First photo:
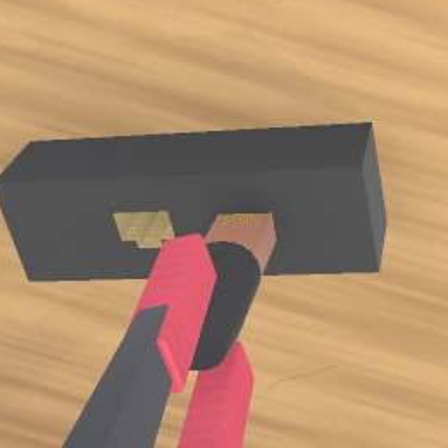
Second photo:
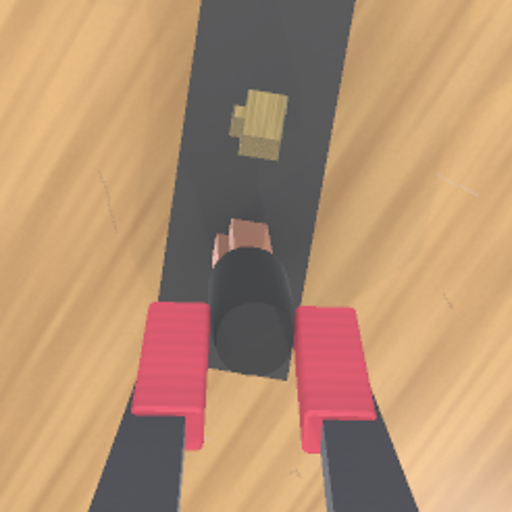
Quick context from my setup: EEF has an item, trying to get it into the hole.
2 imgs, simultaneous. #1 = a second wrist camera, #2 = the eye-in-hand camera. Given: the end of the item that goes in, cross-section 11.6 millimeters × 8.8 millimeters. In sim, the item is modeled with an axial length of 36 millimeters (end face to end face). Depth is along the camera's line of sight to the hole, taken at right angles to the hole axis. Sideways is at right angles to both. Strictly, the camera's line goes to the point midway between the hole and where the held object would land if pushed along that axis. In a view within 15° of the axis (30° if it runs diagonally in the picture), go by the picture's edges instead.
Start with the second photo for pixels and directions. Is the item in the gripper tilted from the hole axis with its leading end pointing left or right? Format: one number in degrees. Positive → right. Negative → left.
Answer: -6

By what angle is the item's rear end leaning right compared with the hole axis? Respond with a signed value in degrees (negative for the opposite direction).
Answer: 6

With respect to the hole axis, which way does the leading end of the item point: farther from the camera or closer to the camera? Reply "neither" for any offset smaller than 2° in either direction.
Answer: neither

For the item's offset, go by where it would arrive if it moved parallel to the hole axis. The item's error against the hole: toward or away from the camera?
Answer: Away
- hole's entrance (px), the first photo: (144, 226)
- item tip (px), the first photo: (247, 226)
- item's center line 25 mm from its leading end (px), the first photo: (211, 302)
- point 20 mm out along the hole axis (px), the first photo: (106, 291)
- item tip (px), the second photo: (243, 249)
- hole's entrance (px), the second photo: (263, 125)
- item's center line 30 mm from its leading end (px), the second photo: (252, 322)
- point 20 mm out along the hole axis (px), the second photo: (258, 154)
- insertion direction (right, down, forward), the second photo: [0.04, -0.22, 0.97]
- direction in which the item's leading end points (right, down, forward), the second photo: [-0.07, -0.25, 0.97]
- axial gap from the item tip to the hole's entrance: 2 mm
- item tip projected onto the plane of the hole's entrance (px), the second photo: (244, 246)
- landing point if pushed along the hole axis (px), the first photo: (249, 221)
